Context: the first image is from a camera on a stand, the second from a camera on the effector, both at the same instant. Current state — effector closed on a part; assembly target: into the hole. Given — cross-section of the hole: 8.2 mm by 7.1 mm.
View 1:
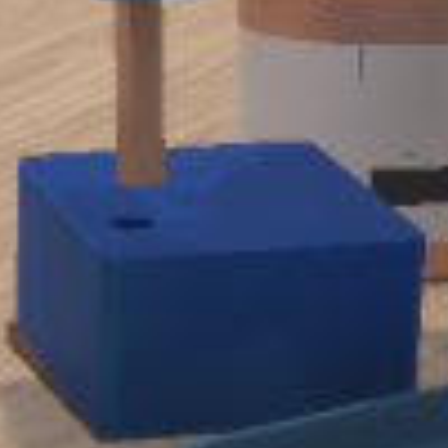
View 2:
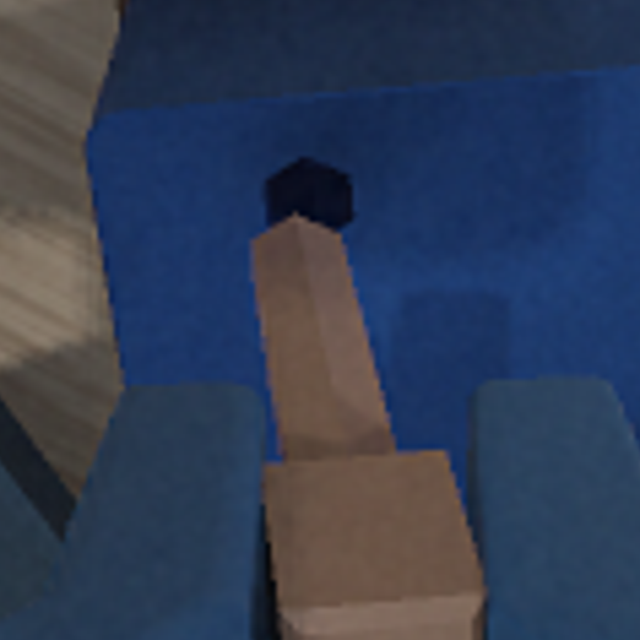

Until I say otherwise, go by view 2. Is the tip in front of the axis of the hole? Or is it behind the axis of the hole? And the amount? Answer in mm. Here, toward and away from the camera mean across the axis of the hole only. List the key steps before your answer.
View 2: tip at (296, 260), hole at (308, 201)
View 1: tip at (141, 181), hole at (131, 223)
Let g be the gap along the axis, d the offset away from view 2's camera, and s the offset to the right in view 2
s ≈ -0.7 mm
In view 2 it looks 4.6 mm out along the axis: 0.45 g + 0.89 d = 4.6
In view 1 it looks 6.8 mm out along the axis: 0.96 g + 0.04 d + 0.28 s = 6.8
Solving: g = 7.2 mm, d = 1.5 mm
Final answer: Behind, 1.5 mm

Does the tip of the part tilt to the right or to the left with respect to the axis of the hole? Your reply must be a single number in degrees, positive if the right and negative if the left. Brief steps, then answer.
Tip at (296, 260)
30 mm back along its center line: (341, 475)
If it were straight, that would be at (285, 484)
The difference has a component of 55.3 px to the right
At about 15.74 px/mm, that's 55.3 / 15.74 = 3.5 mm
Its back end leans asin(3.5 / 30) = 7° that way, so its tip points to the left
Final answer: -7
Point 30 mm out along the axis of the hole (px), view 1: (135, 44)
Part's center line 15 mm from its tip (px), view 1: (139, 90)
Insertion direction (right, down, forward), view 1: [-0.02, 0.94, 0.34]
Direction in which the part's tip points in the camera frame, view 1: [0.02, 0.97, 0.23]
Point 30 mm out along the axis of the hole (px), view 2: (300, 403)
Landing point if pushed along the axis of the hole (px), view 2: (298, 217)
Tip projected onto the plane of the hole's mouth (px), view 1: (140, 224)

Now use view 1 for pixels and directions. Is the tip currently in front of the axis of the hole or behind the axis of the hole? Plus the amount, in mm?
In front, 0.5 mm
